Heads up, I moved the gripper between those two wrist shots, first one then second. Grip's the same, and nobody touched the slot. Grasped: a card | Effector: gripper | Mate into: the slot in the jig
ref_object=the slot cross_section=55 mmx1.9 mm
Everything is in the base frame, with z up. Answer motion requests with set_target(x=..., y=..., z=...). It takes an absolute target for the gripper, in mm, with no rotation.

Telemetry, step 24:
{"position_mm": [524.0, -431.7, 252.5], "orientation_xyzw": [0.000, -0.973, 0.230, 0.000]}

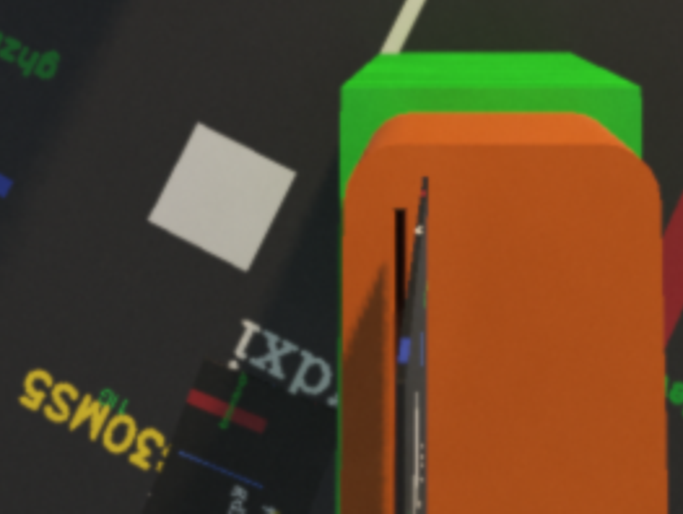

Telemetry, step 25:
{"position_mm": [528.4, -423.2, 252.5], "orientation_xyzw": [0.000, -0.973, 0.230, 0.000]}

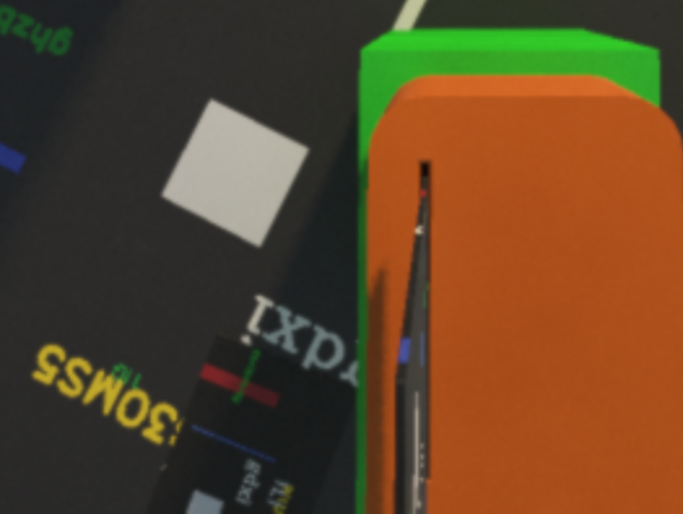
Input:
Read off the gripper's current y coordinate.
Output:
-423.2 mm
